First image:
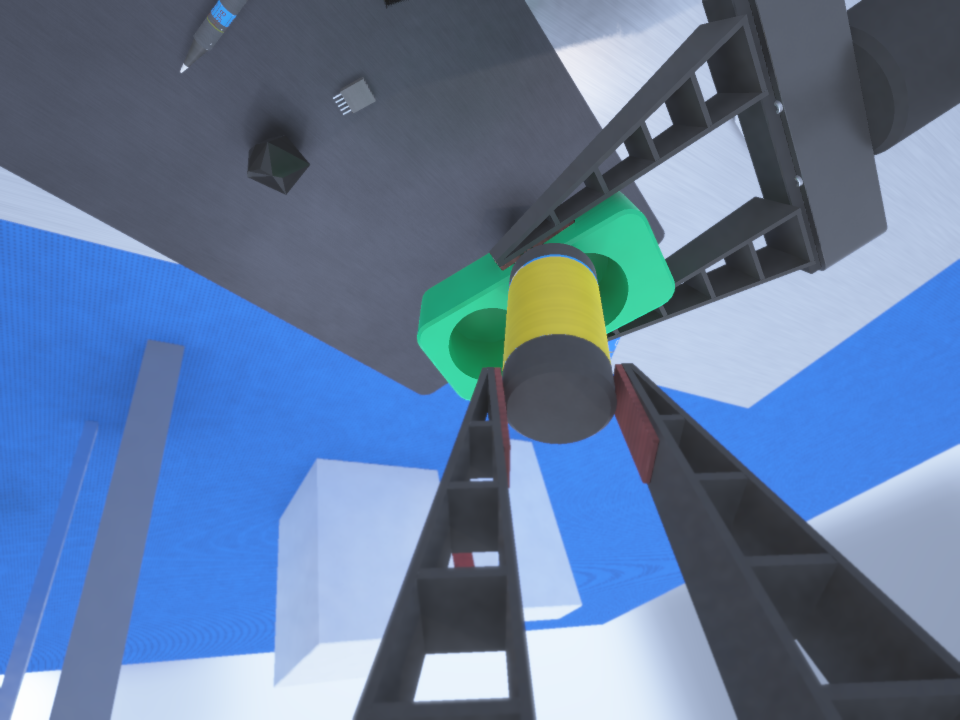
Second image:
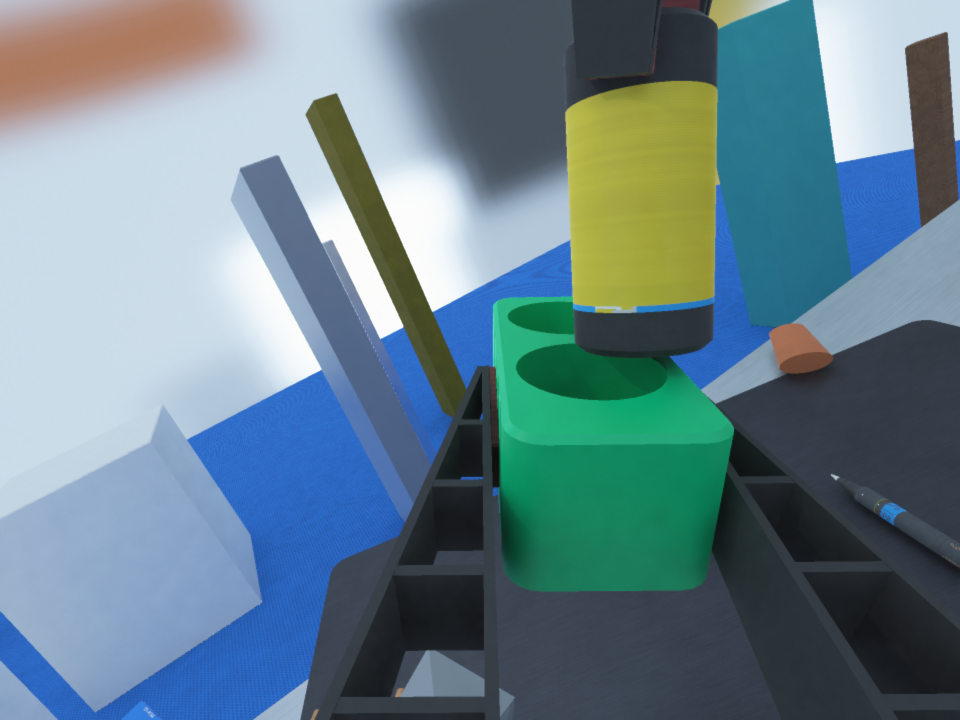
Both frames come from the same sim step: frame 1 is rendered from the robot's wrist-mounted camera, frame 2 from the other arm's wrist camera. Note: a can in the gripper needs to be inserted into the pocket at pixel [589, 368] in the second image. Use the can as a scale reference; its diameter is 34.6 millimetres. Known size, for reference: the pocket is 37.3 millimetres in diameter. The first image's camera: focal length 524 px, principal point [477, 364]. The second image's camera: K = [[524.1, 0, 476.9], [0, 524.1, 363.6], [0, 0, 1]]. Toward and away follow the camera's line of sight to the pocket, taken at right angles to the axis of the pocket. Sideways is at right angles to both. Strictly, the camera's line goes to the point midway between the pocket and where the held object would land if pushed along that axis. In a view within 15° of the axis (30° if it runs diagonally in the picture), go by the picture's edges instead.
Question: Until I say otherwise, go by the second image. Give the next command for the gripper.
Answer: Swing the can's rear end 6° right and 9° closer to the camera, pivoting on its leading end. Shift the can 12 mm left and 11 mm closer to the camera. Then push it straight in.
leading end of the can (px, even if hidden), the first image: [552, 279]
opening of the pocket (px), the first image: [583, 295]
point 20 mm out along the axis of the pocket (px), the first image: [594, 317]
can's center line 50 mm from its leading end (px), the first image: [555, 358]
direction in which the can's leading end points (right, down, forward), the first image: [0.09, -0.65, 0.76]
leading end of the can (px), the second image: [641, 345]
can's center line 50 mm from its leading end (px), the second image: [638, 145]
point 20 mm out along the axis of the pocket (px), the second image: [595, 290]
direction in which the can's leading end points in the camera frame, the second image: [0.08, 0.98, 0.20]
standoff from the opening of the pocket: 3 mm
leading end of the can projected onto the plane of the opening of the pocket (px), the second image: [640, 356]
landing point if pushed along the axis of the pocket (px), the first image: [551, 276]
